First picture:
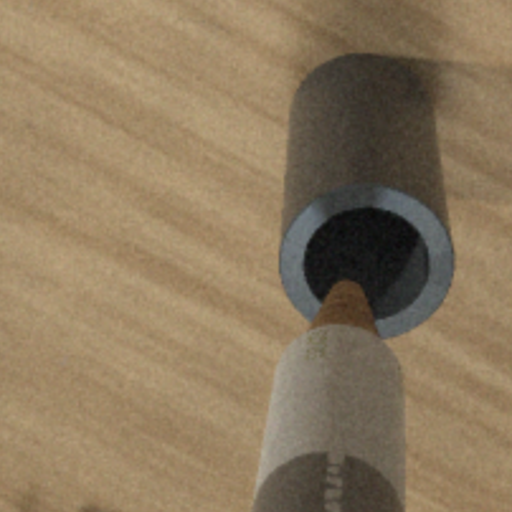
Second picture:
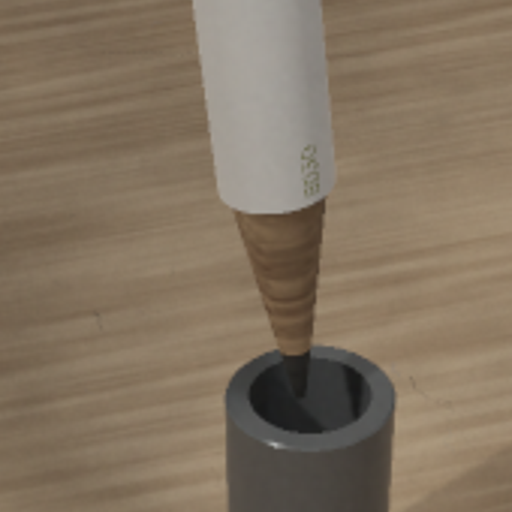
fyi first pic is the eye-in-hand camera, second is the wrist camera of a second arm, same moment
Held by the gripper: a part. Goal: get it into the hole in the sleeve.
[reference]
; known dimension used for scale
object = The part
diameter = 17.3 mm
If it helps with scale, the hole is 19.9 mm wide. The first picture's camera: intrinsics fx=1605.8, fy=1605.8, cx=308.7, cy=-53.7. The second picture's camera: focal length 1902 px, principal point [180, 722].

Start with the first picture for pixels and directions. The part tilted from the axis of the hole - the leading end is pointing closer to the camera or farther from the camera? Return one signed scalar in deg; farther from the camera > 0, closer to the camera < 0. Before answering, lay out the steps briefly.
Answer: If it were straight, the part would be seen about 29° from end-on
It's seen about 23° from end-on
Its back end leans 29 - 23 = 6° closer to the camera, so its leading end points farther from the camera
Answer: 6
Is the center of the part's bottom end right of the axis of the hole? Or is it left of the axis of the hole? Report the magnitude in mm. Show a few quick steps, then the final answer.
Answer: Leading end at [349, 271], hole at [366, 264]
Gap along the axis ≈ 1.6 mm
Pushed straight in, it lands at [349, 266]
Its miss has a component of 17.6 px left
Scale that way ≈ 6.4 px/mm
Offset = 17.6 / 6.4 = 2.8 mm
Answer: 2.8 mm left
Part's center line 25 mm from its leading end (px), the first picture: [343, 342]
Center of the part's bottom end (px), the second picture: [300, 395]
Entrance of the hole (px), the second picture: [310, 394]
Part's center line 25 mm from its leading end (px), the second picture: [285, 259]
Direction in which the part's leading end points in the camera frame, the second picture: [0.13, 0.70, 0.70]
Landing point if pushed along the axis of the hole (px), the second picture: [300, 403]
